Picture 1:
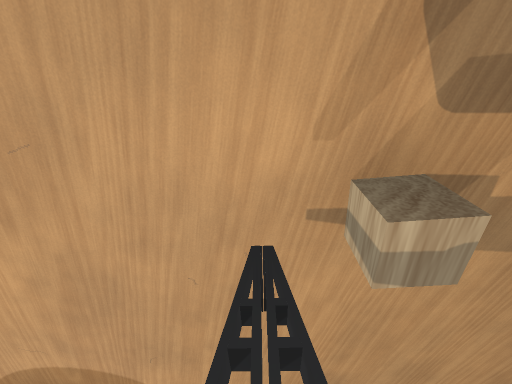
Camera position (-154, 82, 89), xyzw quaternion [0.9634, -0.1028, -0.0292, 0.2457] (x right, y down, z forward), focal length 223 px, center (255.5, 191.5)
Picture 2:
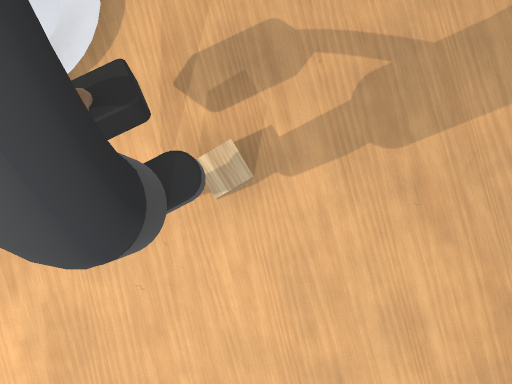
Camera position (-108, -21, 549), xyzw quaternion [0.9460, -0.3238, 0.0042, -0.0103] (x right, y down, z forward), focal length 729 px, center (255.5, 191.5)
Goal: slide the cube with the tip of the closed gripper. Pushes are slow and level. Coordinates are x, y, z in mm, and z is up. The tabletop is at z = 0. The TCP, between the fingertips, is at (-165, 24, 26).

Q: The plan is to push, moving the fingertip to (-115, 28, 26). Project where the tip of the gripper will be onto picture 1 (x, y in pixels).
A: (404, 219)

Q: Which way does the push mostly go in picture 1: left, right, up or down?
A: right

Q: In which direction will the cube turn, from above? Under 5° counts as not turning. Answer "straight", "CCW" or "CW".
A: CW
